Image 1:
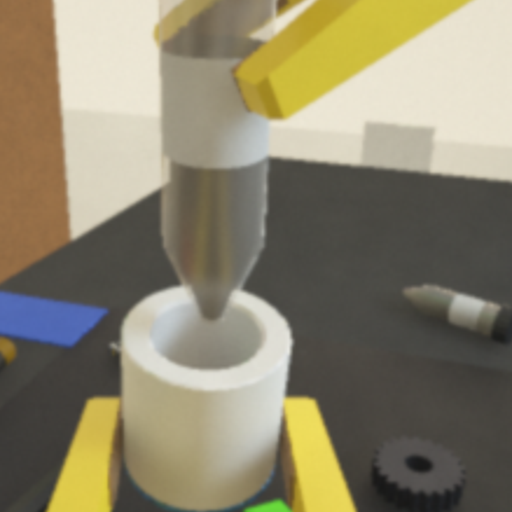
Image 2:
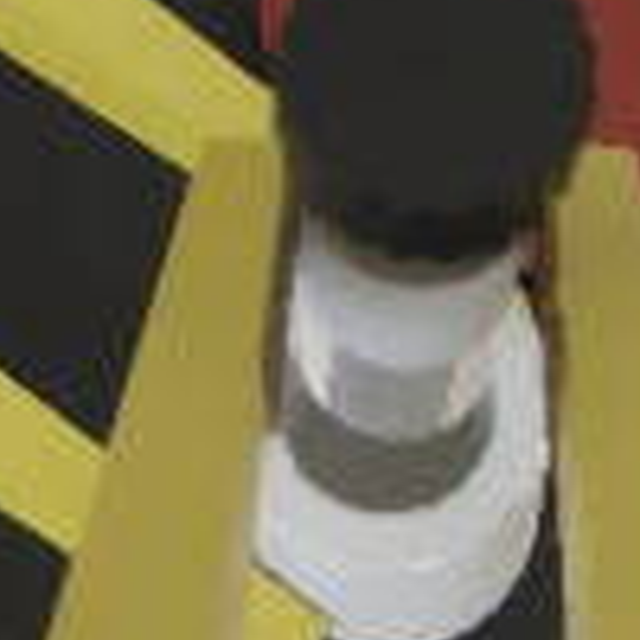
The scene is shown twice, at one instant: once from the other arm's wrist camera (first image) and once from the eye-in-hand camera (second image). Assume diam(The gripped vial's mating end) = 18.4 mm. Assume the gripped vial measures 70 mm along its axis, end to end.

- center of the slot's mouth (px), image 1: (206, 330)
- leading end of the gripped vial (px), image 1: (211, 317)
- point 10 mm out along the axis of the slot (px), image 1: (208, 288)
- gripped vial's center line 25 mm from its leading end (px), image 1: (213, 200)
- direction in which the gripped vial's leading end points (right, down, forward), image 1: [-0.01, 0.88, 0.47]
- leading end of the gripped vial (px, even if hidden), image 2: (388, 398)
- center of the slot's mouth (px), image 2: (389, 396)
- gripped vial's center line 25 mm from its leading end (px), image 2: (402, 303)
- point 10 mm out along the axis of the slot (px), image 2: (387, 361)
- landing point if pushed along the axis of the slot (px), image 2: (388, 408)
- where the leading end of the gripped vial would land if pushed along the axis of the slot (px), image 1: (211, 329)
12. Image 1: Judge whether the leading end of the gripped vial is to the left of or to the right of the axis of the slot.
right
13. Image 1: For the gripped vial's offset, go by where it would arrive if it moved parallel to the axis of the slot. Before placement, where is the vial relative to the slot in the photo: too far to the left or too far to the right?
It's too far to the right.
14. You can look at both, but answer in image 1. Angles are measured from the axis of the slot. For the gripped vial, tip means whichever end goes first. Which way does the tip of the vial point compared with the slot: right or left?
Right
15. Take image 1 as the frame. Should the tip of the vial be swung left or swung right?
It should be swung left.
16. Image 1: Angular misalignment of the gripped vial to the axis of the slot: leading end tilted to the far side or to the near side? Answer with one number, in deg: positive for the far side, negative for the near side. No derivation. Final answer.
-3
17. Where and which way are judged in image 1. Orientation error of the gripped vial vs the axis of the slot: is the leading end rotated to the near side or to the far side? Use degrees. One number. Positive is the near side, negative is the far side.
3
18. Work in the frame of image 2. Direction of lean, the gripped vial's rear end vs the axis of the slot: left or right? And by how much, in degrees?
4 deg right
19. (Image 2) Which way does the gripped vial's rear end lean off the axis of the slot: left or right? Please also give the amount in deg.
4 deg right
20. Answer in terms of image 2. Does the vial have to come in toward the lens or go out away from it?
out
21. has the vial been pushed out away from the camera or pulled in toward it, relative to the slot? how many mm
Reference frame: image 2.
pulled in toward the camera, 1.1 mm
